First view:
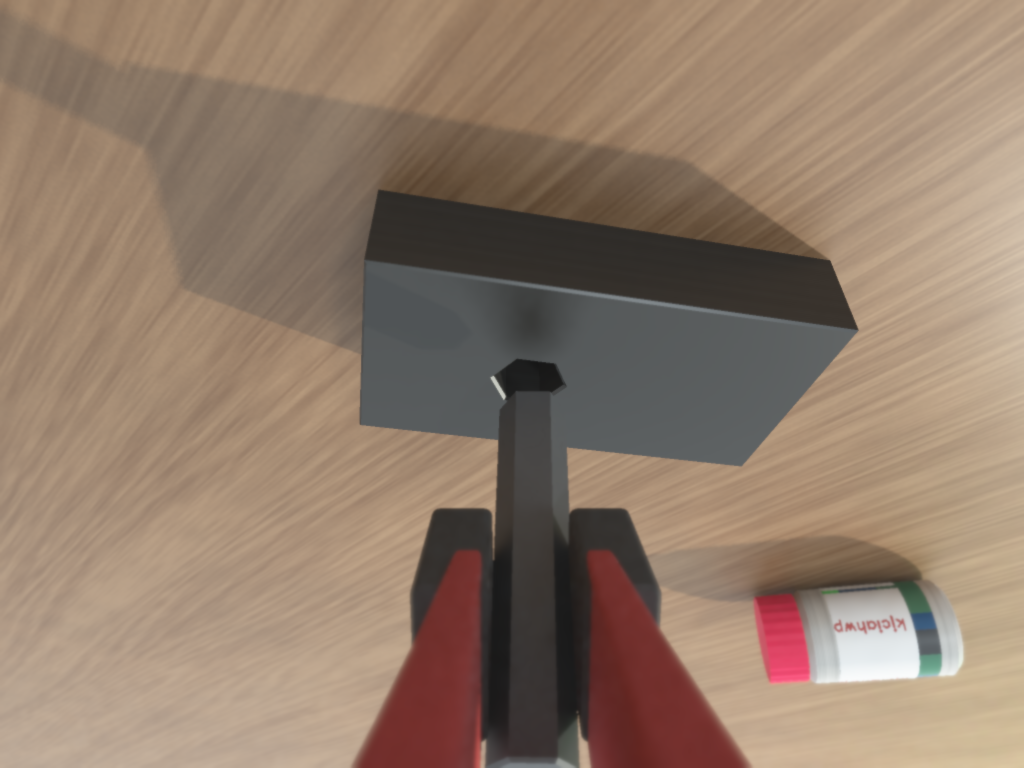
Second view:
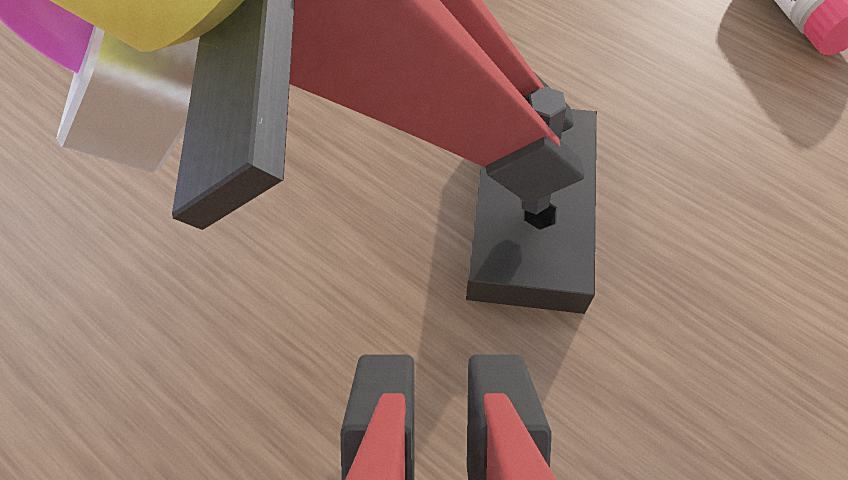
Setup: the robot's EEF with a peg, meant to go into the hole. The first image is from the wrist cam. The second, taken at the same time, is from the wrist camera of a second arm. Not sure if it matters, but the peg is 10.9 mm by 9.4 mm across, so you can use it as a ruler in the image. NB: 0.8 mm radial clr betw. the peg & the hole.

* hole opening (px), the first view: (529, 382)
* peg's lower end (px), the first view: (532, 408)
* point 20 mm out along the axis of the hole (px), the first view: (530, 481)
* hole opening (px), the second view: (540, 213)
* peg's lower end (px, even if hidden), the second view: (534, 201)
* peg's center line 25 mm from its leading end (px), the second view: (539, 160)
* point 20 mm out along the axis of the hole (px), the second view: (548, 182)
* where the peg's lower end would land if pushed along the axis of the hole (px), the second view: (531, 213)
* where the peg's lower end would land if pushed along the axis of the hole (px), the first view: (531, 370)
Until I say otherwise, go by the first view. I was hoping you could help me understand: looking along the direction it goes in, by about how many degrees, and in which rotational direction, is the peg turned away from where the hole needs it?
10.7° counterclockwise
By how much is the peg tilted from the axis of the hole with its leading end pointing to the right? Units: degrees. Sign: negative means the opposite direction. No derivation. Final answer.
0.7
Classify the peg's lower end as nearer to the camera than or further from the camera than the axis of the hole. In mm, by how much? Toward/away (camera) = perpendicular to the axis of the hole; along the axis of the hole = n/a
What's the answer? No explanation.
nearer, 3.2 mm
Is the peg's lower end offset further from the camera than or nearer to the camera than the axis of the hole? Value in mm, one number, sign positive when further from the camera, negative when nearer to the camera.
-3.2
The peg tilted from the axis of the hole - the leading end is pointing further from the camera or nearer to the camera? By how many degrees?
further, 3.8°
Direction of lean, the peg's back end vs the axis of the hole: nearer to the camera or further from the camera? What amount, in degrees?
nearer, 3.8°
